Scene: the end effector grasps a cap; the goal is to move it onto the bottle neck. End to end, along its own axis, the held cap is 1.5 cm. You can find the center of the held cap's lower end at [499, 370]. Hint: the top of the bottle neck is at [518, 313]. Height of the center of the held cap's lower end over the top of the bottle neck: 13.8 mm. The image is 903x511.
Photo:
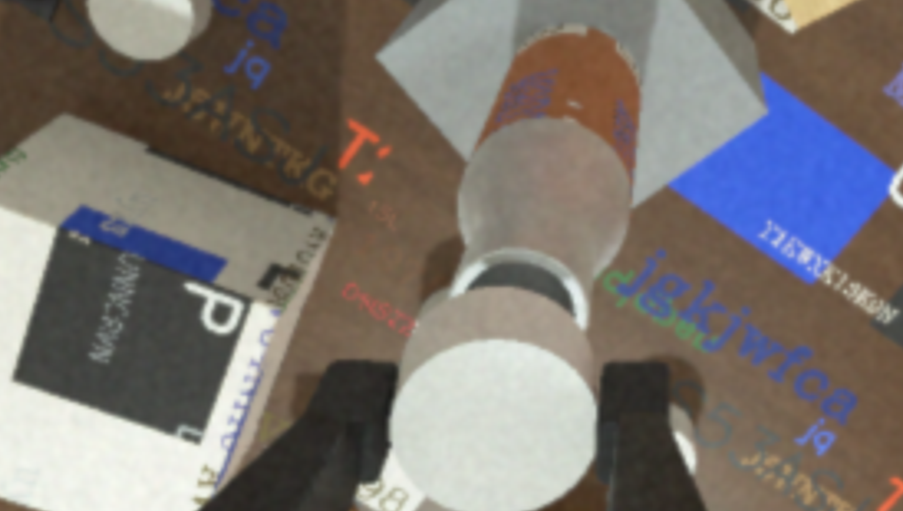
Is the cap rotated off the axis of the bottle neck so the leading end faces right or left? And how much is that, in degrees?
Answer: Left, 5°

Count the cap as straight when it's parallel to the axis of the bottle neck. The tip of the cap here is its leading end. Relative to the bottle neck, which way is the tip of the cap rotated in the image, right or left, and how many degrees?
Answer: Left, 5 degrees

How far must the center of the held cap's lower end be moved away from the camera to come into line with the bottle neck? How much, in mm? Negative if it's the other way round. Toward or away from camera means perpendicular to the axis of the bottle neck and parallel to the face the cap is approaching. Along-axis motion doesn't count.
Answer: -1

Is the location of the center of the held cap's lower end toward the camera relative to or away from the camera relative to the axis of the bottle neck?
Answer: Away

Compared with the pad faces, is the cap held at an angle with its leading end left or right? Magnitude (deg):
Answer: Left, 6°
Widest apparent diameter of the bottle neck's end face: 142 px
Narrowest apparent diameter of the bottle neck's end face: 124 px
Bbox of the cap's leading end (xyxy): [402, 285, 593, 451]
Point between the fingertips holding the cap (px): [502, 391]
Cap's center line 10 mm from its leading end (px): [497, 411]
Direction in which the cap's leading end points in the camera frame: [-0.16, -0.40, 0.90]
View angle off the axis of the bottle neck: 27°
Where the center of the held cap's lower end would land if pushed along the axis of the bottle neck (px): [511, 322]
